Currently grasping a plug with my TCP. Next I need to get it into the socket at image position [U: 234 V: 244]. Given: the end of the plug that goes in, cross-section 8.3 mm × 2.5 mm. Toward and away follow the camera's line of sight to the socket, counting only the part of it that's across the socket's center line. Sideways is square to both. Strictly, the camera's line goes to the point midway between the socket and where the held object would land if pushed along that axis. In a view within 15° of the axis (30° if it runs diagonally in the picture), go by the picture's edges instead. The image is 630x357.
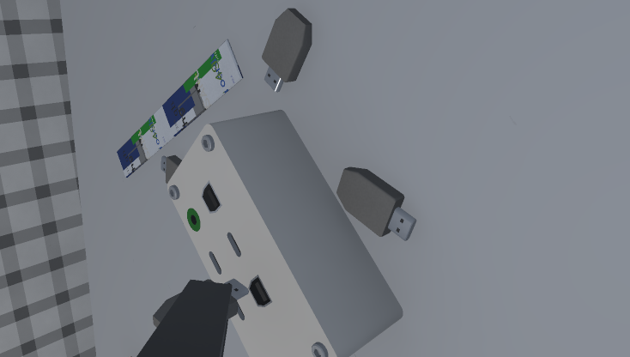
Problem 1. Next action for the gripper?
Tilt the plug's back end 2° toward the top of the picture, pivoting on its tip. Roll it 40° clockwise, as seen from its back end. Shift the plug 13.1 mm toward the top of the picture and 1.7 mm further from the camera. Then guide it straight in.
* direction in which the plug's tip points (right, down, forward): [0.71, -0.25, 0.66]
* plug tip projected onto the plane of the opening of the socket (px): (251, 280)
